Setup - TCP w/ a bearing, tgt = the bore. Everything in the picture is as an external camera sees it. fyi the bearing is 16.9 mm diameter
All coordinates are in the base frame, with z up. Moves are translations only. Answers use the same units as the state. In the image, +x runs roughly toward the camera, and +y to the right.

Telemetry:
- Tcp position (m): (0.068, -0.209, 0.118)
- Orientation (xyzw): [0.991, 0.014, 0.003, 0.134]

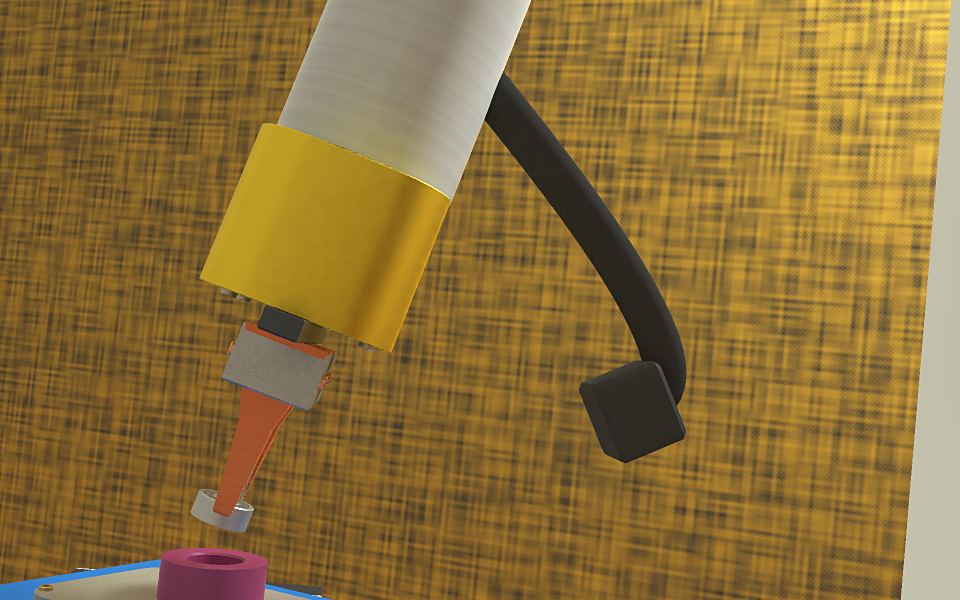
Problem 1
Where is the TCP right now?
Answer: (0.068, -0.209, 0.118)
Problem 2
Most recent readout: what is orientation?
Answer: [0.991, 0.014, 0.003, 0.134]
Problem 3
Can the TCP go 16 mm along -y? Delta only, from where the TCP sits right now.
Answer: (0.000, -0.016, 0.000)
